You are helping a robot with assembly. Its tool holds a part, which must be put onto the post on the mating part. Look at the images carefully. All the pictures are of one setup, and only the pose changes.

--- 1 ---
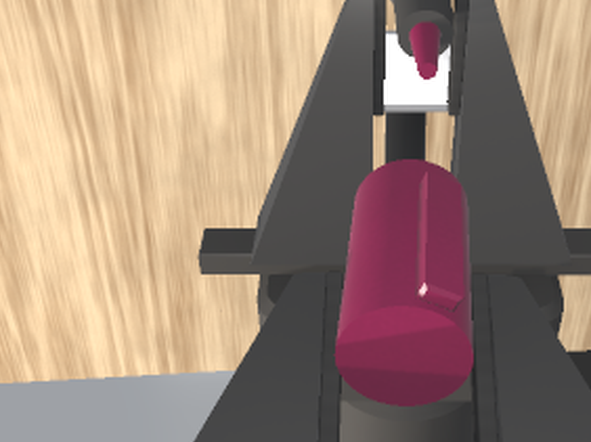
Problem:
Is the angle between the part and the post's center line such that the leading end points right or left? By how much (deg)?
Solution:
3 degrees right

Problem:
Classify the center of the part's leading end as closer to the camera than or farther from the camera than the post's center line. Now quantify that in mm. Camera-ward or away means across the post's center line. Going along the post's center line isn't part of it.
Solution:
1 mm farther

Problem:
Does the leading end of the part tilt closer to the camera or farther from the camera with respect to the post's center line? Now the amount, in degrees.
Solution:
10 degrees farther

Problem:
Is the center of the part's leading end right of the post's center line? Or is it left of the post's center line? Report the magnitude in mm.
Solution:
4 mm left

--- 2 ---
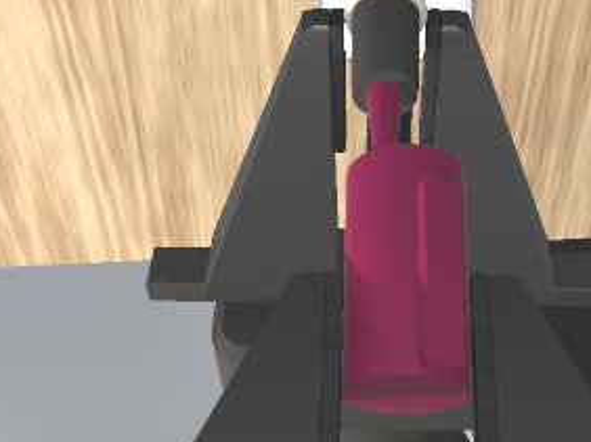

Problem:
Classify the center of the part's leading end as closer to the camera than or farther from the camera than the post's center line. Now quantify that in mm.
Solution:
0 mm

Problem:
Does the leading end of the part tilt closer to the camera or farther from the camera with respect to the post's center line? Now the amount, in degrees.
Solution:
7 degrees closer

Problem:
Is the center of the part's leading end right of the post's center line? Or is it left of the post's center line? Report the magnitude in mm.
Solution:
3 mm right

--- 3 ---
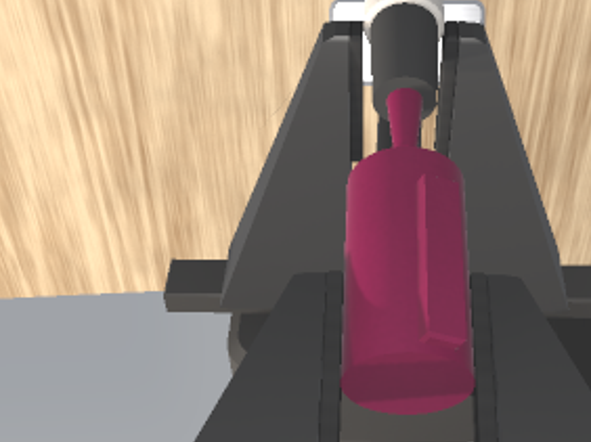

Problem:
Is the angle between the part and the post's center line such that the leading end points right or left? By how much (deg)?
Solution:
0 degrees

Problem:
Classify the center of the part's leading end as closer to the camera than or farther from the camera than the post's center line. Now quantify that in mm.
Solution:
0 mm

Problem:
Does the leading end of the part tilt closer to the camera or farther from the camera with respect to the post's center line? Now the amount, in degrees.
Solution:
0 degrees

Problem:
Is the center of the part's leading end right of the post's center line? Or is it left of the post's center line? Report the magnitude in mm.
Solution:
0 mm

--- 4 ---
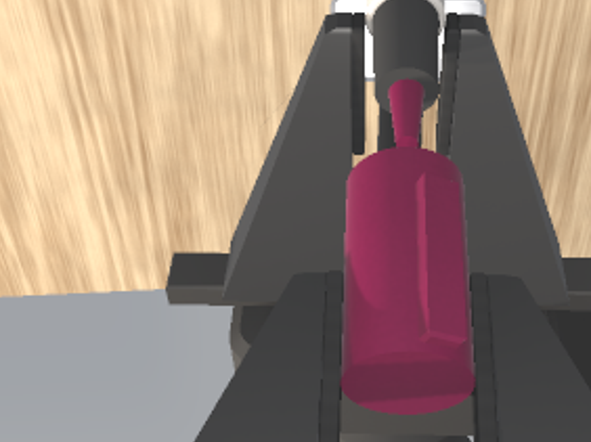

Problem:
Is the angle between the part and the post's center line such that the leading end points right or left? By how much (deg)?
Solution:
0 degrees

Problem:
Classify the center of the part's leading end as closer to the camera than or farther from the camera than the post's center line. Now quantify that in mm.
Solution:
0 mm

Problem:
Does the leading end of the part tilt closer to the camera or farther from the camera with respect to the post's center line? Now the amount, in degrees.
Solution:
0 degrees

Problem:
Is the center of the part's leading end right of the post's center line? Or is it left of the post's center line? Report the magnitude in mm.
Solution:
0 mm

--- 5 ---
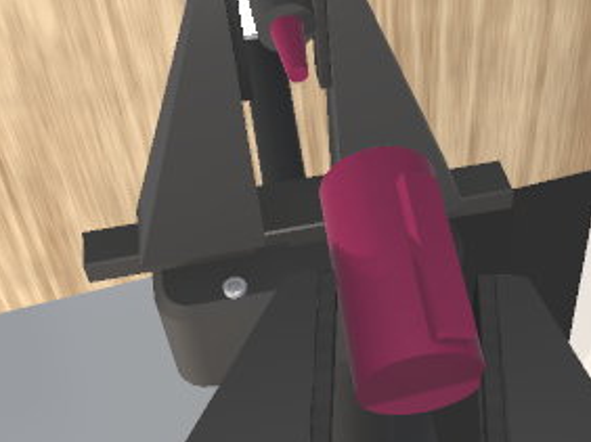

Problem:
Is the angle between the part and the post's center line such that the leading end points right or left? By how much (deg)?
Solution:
3 degrees right

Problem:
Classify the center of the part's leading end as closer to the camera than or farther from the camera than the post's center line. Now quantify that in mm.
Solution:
1 mm closer

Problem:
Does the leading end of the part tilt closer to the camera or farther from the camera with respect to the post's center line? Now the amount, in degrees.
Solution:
1 degree farther

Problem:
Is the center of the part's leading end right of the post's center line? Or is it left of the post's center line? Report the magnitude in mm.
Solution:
7 mm right

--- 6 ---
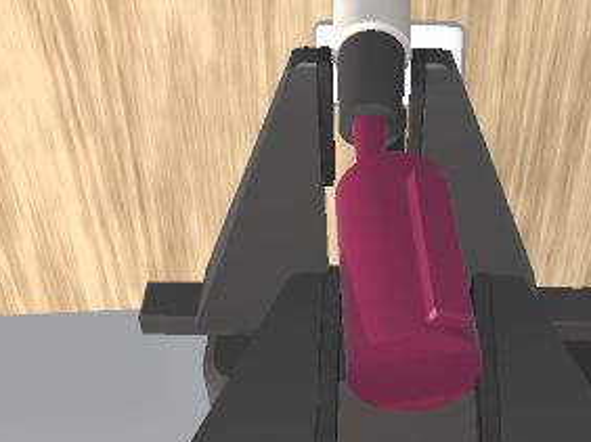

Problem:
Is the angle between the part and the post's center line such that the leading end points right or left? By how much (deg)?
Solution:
5 degrees left

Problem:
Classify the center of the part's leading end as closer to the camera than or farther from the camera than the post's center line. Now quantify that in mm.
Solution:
0 mm

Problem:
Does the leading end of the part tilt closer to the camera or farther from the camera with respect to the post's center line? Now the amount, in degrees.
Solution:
7 degrees farther

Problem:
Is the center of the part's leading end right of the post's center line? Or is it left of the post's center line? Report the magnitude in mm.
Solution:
3 mm right

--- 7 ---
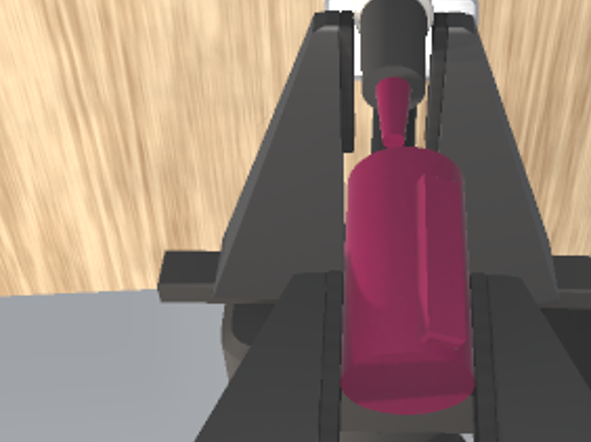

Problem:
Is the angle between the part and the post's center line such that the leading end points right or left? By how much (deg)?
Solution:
0 degrees

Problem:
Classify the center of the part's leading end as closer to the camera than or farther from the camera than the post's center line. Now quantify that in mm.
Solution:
0 mm

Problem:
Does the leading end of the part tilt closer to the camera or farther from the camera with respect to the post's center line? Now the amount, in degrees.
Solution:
0 degrees

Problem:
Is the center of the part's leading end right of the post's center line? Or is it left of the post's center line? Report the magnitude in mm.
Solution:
2 mm right

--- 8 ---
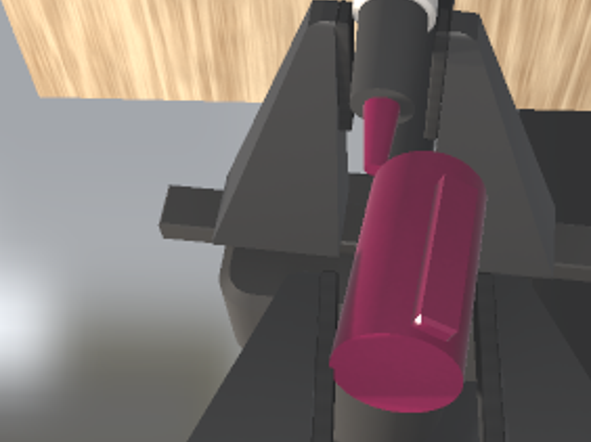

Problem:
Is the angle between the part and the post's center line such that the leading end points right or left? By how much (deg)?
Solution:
4 degrees right

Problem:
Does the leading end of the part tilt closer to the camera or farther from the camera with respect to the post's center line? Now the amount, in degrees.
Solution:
19 degrees farther

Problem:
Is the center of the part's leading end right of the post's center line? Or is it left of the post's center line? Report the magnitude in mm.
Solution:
8 mm right
